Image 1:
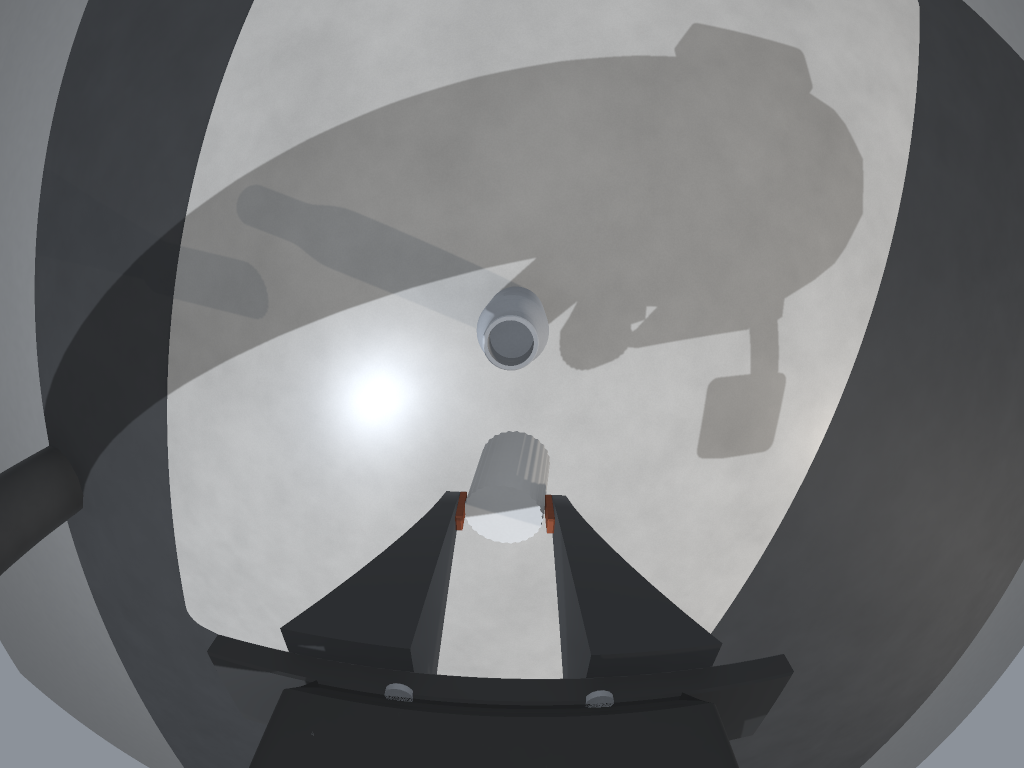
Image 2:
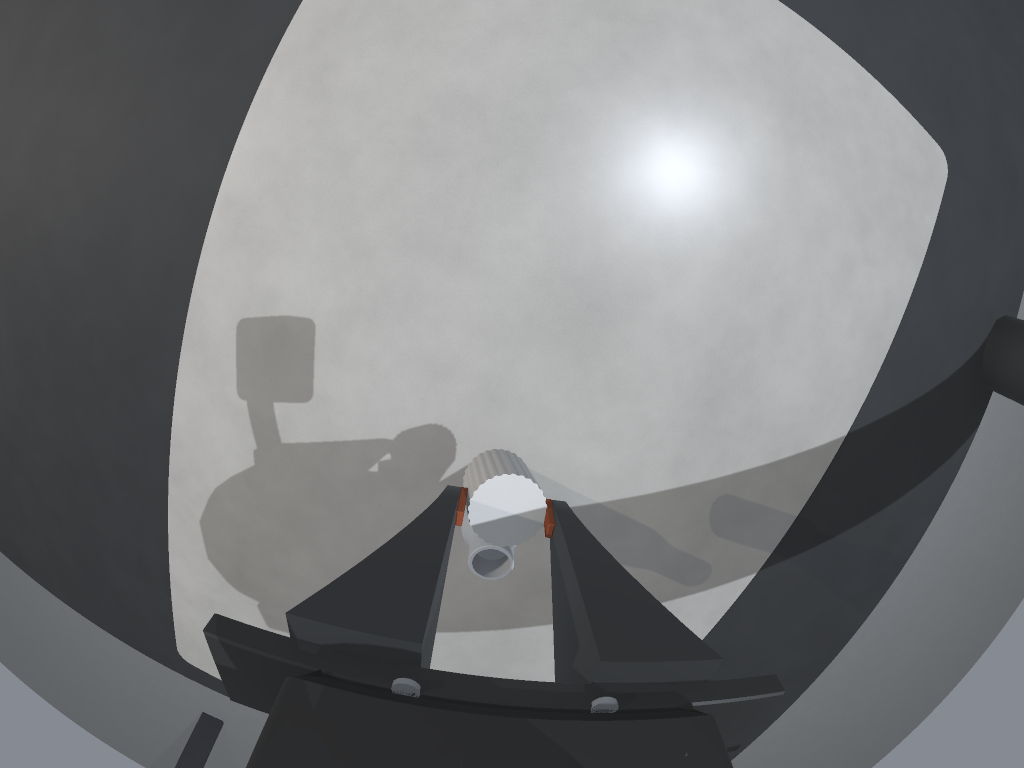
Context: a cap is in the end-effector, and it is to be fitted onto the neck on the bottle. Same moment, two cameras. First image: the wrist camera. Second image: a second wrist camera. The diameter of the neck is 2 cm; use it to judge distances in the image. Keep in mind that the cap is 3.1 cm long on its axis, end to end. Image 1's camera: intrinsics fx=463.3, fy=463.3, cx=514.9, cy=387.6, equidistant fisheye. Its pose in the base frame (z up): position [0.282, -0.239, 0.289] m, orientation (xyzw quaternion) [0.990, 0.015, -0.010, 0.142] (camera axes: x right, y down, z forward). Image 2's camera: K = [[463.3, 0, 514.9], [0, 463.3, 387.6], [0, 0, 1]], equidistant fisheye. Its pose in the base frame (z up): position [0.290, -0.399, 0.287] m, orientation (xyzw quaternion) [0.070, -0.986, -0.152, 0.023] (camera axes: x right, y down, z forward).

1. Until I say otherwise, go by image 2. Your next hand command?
Tilt the cap's back end 7° to the left and 11° further from the camera, pivoting on its leading end. Move the cap 1.2 mm to the left and 43.5 mm further from the camera. Then push it straight on.
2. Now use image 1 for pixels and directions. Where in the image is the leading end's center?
(515, 459)
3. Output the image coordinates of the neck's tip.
(510, 343)
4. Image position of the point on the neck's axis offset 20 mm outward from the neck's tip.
(508, 355)
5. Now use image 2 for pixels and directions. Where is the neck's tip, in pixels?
(491, 563)
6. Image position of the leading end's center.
(496, 480)
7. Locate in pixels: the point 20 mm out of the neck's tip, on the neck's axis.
(490, 594)
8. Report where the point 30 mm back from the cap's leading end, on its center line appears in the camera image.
(507, 510)
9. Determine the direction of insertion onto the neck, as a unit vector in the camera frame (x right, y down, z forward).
[-0.02, -0.30, 0.95]
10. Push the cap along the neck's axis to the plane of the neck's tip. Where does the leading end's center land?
(496, 477)
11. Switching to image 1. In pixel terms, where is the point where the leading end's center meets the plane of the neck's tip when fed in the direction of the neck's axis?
(515, 456)
